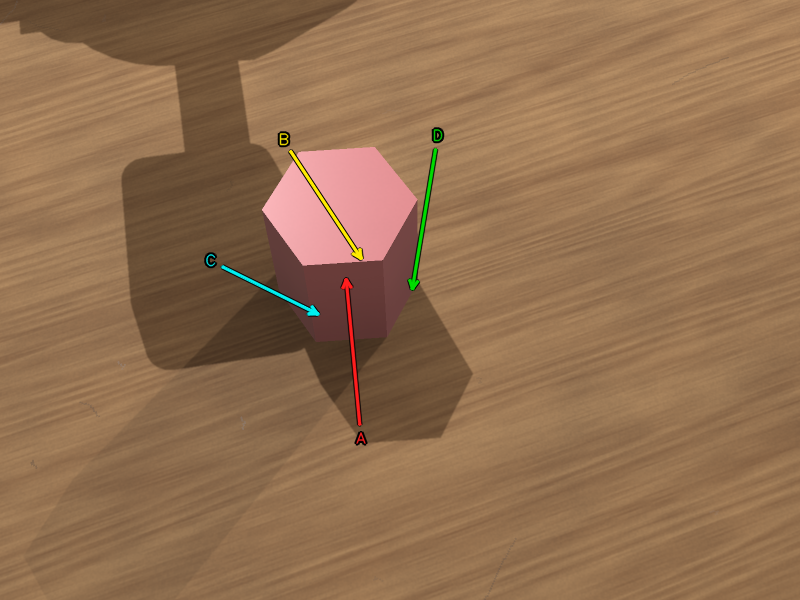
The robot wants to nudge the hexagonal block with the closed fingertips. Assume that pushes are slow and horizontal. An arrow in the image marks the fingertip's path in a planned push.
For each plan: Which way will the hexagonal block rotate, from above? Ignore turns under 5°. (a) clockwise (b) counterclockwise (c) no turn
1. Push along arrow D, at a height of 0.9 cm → a
